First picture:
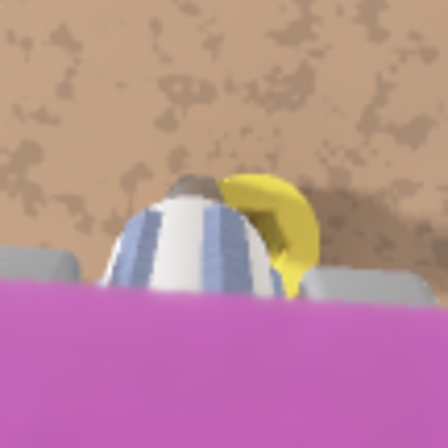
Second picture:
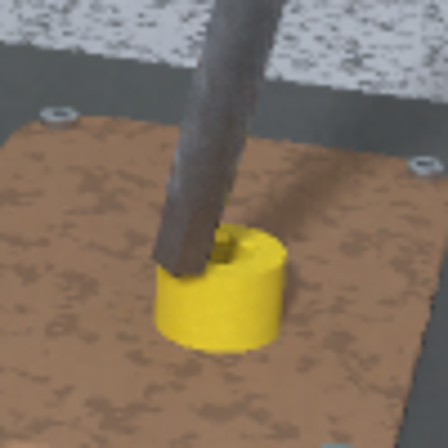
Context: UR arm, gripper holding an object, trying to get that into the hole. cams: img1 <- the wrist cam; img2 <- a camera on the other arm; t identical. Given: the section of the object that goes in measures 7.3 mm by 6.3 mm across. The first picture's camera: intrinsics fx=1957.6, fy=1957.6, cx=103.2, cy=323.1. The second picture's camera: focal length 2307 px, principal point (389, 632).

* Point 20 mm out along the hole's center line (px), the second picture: (232, 86)
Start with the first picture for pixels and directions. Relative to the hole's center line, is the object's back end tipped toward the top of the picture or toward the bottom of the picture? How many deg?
Down, 11°
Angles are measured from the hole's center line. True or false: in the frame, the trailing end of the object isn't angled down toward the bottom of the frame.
False
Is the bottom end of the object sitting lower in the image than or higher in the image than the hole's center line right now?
Higher
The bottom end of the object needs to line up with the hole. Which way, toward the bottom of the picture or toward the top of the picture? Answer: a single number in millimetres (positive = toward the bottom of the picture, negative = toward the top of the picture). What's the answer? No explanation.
4.1
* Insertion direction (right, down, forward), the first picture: [-0.17, 0.01, 0.99]
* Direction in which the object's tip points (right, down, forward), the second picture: [-0.27, 0.66, 0.70]
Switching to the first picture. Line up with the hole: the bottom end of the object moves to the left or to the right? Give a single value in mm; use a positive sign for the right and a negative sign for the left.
6.9
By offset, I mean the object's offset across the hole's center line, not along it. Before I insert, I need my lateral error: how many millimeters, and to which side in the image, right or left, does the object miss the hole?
6.9 mm, left
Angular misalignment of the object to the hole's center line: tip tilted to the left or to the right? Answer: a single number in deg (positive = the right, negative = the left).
13
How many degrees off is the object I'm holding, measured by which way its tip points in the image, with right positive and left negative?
13°
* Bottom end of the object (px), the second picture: (179, 260)
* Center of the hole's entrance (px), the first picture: (254, 241)
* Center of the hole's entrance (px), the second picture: (222, 249)
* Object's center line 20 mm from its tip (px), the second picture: (217, 120)
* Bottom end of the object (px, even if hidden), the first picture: (194, 203)
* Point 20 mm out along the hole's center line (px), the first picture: (302, 232)
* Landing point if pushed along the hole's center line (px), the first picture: (192, 204)
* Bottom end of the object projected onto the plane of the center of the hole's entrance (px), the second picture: (179, 269)
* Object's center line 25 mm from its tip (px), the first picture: (192, 237)
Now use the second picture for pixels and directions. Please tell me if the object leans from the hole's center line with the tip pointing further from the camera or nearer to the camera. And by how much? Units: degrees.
Further, 14°
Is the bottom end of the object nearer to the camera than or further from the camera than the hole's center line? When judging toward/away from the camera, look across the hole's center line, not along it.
Nearer
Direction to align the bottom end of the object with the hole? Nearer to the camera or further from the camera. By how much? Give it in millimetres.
Further, 6.4 mm
